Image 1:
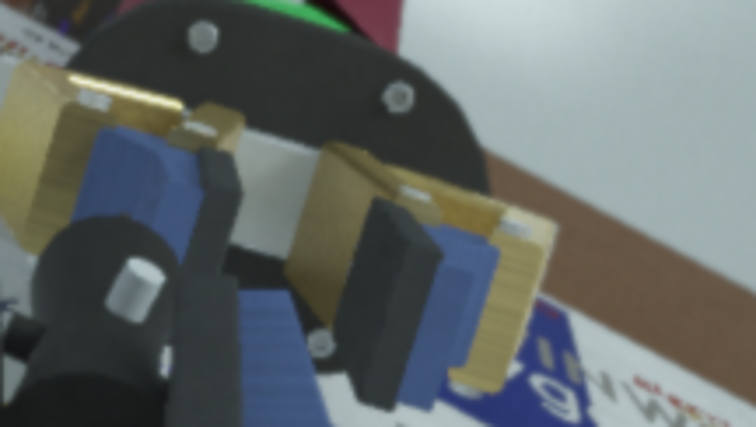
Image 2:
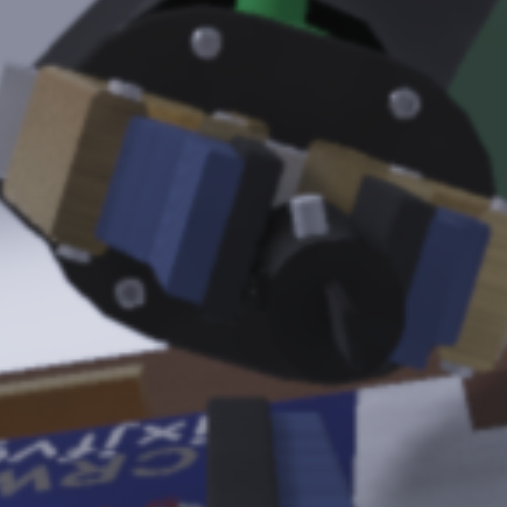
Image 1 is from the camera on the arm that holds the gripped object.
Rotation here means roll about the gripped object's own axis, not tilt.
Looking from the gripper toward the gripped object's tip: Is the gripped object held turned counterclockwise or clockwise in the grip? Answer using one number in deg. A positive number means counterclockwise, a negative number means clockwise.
-27

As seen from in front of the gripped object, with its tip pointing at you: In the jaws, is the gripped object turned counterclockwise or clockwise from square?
Counterclockwise

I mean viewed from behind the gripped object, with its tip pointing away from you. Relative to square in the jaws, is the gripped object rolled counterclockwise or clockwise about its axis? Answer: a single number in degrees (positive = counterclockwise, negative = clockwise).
-27

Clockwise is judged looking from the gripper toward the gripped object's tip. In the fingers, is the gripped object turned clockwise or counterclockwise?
Clockwise
